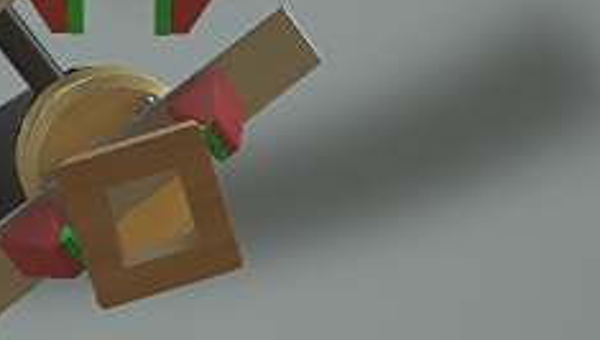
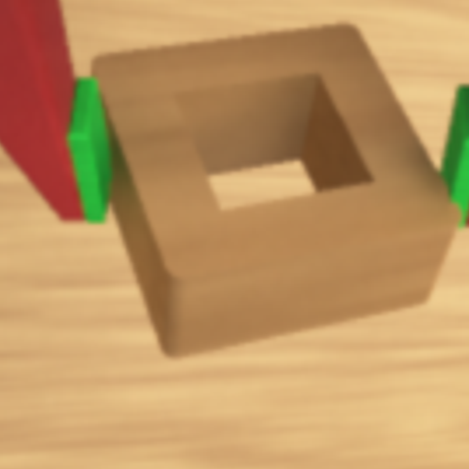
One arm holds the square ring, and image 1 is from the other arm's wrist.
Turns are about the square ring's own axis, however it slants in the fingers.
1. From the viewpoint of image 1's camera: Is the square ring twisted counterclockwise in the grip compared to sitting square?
No
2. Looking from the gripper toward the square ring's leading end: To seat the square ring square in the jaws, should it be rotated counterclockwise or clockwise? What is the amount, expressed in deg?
Clockwise, 20 deg
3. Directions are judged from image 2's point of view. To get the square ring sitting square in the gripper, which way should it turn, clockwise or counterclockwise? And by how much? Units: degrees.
Clockwise, 20 deg
